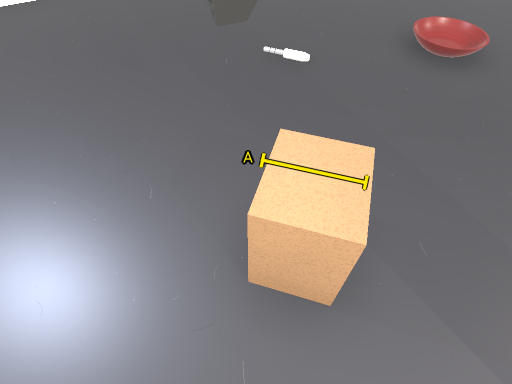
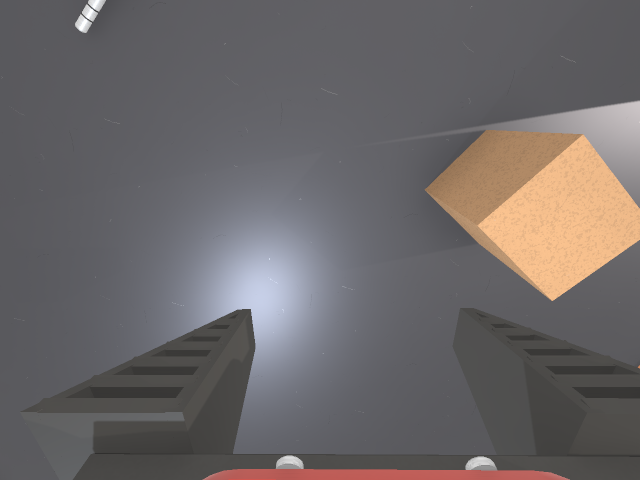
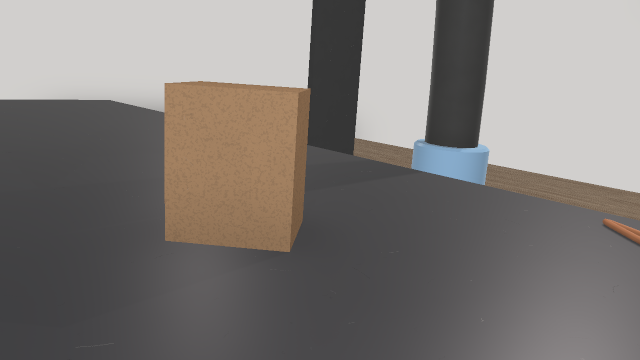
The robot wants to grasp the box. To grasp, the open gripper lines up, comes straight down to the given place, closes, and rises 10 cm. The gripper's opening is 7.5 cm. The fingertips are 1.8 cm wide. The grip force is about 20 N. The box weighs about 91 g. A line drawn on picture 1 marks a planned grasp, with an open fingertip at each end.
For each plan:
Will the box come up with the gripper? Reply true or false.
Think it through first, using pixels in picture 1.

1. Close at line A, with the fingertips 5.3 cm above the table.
Open fingertips: [262, 160] and [365, 182]
Way in: clear.
The fingers overlap it by 3.4 cm from their tips.
Width at the pads: 5.9 cm
Once gripped, the pads press on it head-on.
Weight: about 91 g
Center of mass: [306, 220], 3.4 cm horizontally from the middle of where it's gripped
The pads can hold that.
Answer: true
